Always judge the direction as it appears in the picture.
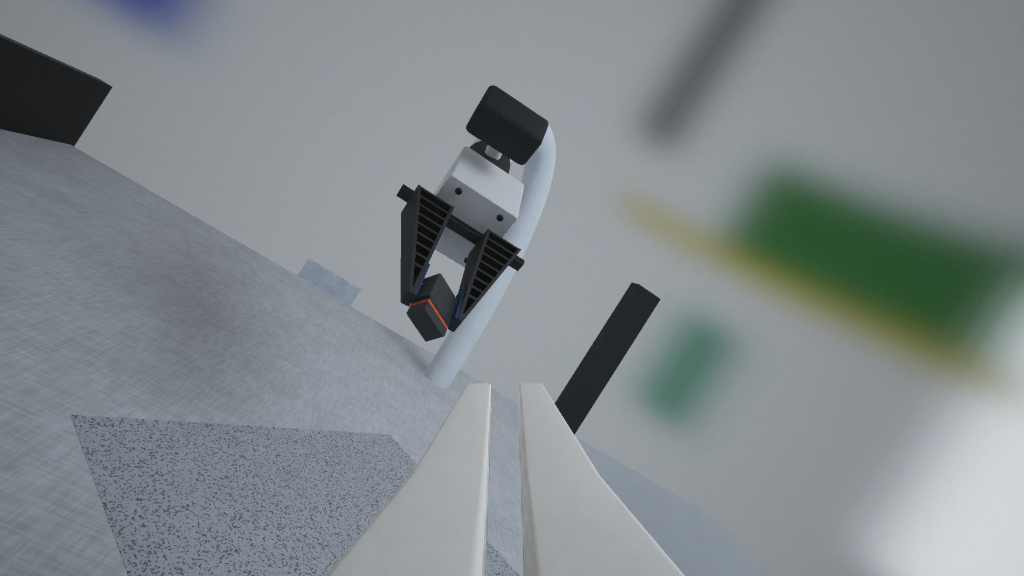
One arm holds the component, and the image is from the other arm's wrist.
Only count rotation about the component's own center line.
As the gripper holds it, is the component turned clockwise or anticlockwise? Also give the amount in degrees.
30° clockwise
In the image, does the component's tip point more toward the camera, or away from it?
Toward
